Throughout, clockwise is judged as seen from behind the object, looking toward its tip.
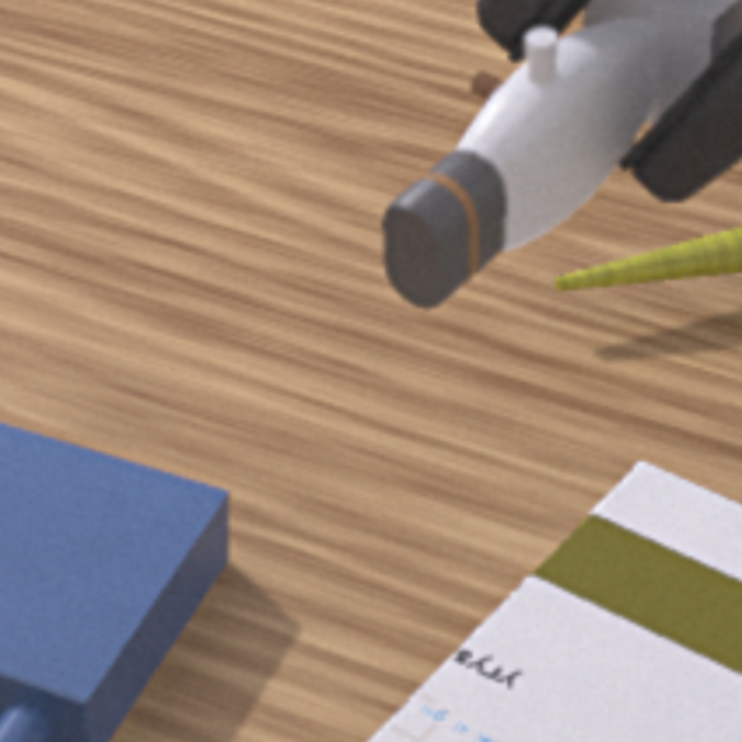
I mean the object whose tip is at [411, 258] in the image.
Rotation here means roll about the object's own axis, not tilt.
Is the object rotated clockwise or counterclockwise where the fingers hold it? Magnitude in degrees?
clockwise, 28 degrees
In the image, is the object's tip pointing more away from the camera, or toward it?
toward
